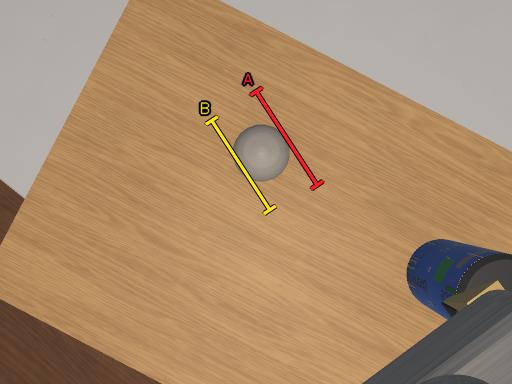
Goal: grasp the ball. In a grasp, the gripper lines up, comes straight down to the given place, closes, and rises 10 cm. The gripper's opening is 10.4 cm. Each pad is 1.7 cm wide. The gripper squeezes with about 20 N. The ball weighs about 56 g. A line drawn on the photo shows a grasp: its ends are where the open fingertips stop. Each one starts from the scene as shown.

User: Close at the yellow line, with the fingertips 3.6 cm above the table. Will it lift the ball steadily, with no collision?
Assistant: No.

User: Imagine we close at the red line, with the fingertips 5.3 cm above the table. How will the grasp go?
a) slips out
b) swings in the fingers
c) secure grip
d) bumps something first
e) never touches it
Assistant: e
